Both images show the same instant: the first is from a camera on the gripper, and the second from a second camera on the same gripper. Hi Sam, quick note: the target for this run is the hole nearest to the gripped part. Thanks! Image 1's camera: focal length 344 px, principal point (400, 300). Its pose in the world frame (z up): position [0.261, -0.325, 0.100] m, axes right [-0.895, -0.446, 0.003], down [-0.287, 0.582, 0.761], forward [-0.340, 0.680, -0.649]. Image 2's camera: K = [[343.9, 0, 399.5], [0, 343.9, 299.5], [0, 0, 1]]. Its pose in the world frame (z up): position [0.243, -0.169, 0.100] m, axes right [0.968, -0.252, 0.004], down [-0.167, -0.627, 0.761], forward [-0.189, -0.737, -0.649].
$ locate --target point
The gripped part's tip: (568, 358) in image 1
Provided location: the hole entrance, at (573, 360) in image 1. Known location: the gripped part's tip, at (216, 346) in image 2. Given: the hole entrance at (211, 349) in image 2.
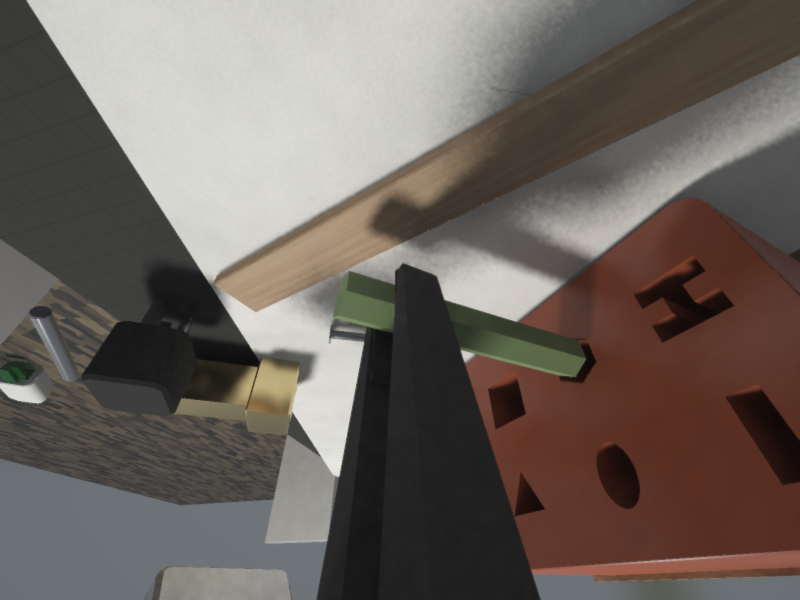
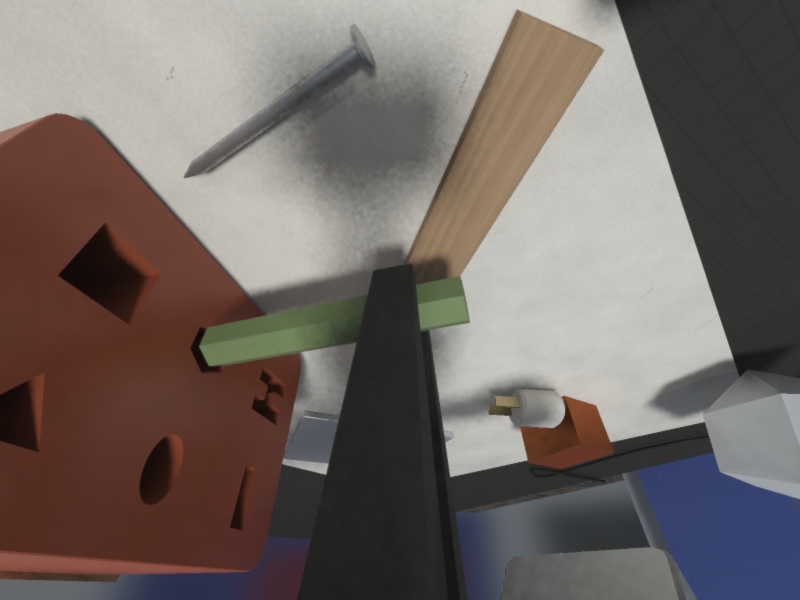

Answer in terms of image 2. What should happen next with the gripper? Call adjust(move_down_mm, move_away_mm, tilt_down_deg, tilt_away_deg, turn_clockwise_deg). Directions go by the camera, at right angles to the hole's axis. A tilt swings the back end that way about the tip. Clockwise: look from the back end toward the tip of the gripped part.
adjust(0.6, 0.0, 1, 2, 0)
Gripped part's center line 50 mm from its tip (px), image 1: (453, 326)
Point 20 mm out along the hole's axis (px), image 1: (533, 347)
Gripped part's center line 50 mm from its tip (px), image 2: (346, 322)
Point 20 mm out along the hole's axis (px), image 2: (261, 341)
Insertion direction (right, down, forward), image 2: [-0.97, 0.17, 0.19]
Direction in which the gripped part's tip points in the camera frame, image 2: [-0.96, 0.19, 0.22]
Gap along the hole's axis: 2.0 mm
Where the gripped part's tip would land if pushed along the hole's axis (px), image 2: (211, 347)
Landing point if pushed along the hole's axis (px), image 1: (572, 359)
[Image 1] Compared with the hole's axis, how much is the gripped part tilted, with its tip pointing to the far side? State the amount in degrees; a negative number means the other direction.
-1.5
